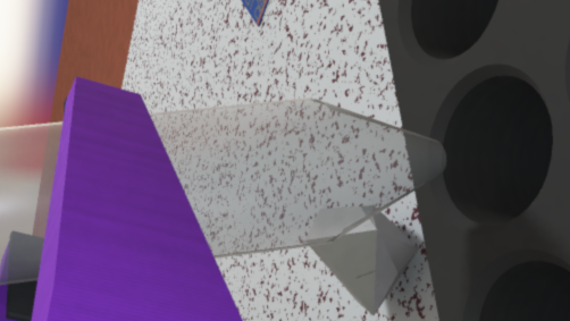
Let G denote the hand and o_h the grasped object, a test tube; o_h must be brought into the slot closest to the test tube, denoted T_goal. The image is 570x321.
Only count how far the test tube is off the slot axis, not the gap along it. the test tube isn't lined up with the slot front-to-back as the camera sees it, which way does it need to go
forward, toward the camera
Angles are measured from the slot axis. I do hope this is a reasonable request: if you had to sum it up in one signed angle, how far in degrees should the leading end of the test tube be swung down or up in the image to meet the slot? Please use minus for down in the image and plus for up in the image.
-10°
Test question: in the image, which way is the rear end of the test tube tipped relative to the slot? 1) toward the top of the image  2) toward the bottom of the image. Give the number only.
2
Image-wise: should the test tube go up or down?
Up
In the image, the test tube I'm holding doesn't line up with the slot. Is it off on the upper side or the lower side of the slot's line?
lower
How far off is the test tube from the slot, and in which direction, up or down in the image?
2.4 mm down
